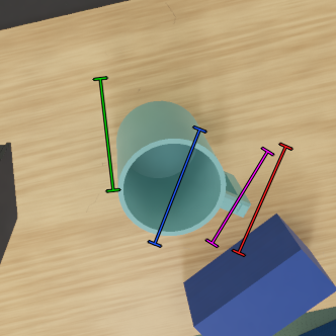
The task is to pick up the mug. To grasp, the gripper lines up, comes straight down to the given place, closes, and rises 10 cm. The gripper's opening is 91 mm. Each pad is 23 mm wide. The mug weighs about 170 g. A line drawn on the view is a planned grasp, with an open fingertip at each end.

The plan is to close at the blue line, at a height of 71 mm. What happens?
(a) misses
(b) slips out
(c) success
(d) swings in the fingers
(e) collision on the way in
c
